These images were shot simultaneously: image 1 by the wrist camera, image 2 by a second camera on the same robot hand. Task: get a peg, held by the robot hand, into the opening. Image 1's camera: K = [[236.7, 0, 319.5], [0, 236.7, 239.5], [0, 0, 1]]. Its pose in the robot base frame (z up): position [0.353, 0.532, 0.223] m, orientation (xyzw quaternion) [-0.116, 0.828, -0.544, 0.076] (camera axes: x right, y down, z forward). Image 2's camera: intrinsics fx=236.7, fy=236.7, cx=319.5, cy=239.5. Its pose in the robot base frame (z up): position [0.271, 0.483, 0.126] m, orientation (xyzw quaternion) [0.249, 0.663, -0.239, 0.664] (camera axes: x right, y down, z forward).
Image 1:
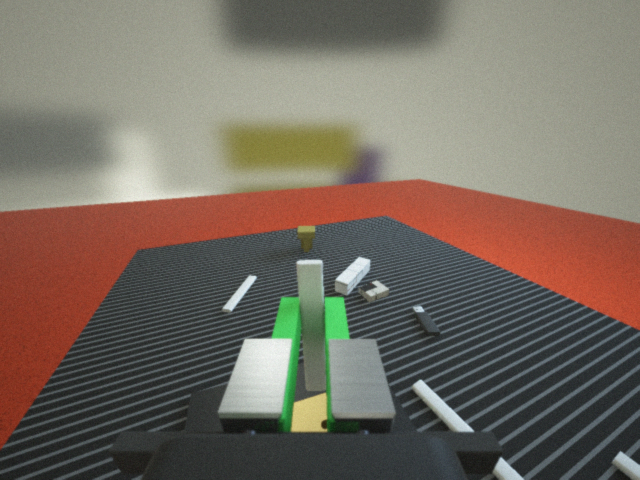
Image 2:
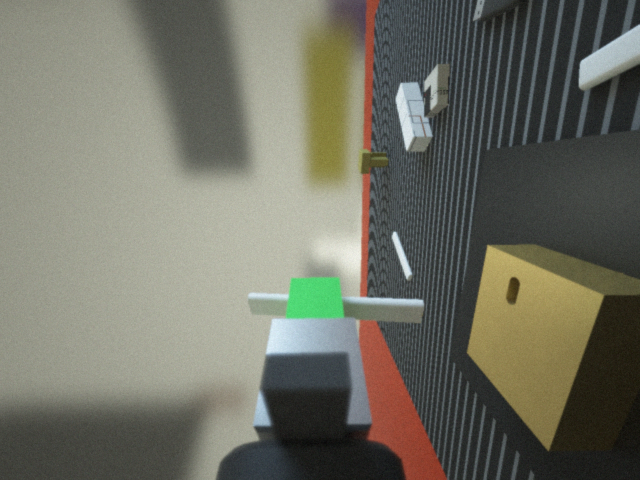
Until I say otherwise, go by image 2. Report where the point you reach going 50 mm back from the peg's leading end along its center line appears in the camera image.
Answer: (320, 307)
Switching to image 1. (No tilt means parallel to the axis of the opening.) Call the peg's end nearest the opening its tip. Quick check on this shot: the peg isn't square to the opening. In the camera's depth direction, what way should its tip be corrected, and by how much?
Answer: Away from the camera, 6°
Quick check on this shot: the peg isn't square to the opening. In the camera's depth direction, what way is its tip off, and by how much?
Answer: Toward the camera, 6°
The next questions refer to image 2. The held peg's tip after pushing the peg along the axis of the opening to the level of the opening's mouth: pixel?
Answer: (508, 310)
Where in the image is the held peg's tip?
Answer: (421, 311)
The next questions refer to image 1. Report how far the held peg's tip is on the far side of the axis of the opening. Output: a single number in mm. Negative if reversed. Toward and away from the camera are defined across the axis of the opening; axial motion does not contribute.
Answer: -3.7
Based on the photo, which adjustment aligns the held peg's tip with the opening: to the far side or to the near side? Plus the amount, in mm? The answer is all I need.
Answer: Far side, 3.7 mm
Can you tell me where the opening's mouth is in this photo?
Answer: (330, 422)
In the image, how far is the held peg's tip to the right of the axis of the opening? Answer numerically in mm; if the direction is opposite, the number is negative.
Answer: -9.6
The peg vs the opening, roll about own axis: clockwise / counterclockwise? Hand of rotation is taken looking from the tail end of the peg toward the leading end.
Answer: Clockwise
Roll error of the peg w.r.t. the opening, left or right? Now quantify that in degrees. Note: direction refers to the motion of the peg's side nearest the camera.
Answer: Left, 18°
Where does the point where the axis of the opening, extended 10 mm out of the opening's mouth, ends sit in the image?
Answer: (330, 414)
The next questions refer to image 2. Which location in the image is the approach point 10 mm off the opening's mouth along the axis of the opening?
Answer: (492, 291)
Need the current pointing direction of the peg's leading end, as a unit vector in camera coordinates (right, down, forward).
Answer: [0.99, 0.01, -0.11]
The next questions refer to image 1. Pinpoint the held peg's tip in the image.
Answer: (316, 387)
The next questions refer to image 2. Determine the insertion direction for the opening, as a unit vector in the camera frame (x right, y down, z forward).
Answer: [1.00, -0.01, 0.00]
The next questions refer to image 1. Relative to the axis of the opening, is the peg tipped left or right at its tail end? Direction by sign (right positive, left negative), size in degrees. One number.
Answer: -3
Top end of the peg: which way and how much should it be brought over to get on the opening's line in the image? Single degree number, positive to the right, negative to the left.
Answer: 3°
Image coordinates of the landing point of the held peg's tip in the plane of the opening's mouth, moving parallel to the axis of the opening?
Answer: (316, 428)
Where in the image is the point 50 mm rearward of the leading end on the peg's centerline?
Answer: (312, 320)
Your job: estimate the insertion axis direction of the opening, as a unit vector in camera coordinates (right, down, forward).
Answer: [0.00, 0.92, 0.40]
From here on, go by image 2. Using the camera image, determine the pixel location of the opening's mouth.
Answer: (512, 291)
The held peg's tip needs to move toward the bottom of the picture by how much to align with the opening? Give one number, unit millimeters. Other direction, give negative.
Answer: -9.0
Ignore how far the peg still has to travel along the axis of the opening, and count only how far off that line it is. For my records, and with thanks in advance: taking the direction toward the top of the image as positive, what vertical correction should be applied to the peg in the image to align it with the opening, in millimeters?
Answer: +9.0 mm
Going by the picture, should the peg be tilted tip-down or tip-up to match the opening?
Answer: tip-up
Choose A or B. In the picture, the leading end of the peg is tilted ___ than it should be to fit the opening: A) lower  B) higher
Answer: A
